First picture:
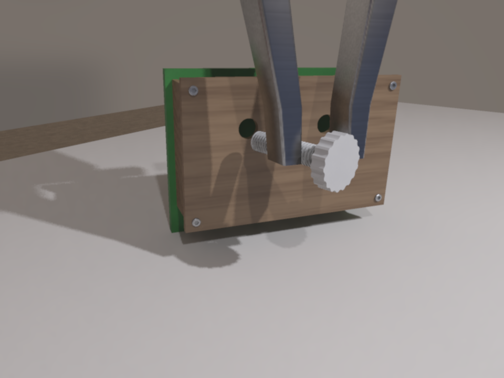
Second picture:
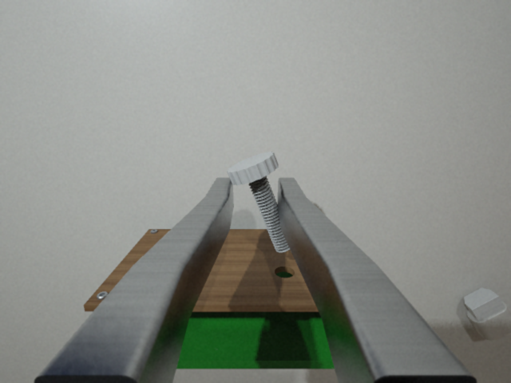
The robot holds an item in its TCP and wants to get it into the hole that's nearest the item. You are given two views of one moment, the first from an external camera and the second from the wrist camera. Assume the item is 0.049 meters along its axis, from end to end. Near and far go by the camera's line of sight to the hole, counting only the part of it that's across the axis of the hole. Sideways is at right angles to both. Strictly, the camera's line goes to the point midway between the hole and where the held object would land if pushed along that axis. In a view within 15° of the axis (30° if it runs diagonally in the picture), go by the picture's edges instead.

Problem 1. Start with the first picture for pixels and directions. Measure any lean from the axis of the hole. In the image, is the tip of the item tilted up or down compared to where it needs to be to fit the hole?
down

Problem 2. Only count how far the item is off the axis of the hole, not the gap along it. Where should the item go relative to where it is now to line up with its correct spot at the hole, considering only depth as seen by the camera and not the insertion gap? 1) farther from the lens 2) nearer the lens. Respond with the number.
2

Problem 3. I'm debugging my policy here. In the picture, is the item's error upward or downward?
Downward

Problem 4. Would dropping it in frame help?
No

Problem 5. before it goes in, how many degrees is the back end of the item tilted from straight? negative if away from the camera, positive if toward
-18.4°

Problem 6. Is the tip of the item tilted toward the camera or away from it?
toward

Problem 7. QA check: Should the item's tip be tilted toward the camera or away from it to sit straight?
The tip should be tilted 18.4° away from the camera.
